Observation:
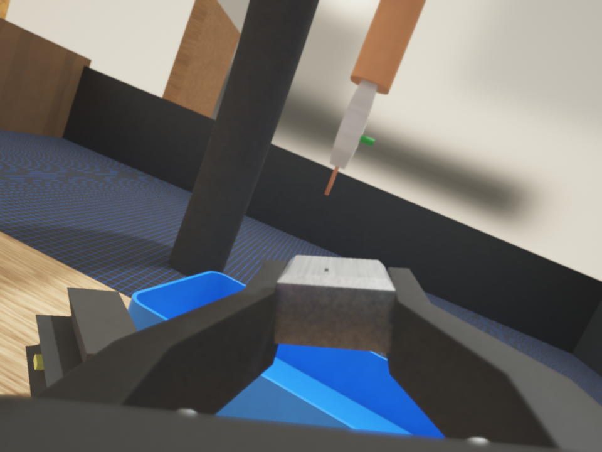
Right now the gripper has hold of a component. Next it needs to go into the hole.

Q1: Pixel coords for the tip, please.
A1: (326, 194)

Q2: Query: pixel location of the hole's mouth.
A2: (326, 269)

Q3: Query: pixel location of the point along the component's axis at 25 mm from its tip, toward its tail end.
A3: (361, 106)

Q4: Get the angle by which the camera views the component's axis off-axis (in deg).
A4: 86

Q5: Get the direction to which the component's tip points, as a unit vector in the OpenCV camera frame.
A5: [-0.36, 0.92, 0.16]

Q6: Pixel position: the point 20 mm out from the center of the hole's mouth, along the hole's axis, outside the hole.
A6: (330, 201)

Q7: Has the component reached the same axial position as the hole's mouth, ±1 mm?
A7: no

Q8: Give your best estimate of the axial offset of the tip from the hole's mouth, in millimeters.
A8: 22.0

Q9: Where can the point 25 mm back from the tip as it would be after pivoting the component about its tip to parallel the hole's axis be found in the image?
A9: (331, 100)

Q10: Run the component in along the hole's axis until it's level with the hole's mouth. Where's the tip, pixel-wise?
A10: (322, 273)

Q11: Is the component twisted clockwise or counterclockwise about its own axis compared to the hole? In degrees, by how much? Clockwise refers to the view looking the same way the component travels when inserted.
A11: Unclear from this view: probably between 21° clockwise and 13° counterclockwise. I'd look again from closer, or from another side.

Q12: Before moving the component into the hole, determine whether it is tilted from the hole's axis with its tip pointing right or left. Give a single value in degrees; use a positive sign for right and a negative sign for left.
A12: -19

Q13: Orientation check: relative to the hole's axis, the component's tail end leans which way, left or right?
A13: right

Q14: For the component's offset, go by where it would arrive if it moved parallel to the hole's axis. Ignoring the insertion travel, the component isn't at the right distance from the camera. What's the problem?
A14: It's too close to the camera.

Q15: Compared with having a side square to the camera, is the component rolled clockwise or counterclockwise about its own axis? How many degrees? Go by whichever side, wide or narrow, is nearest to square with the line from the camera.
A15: Hard to tell from this view: somewhere between 8° clockwise and 25° counterclockwise. A closer look or another angle would help.
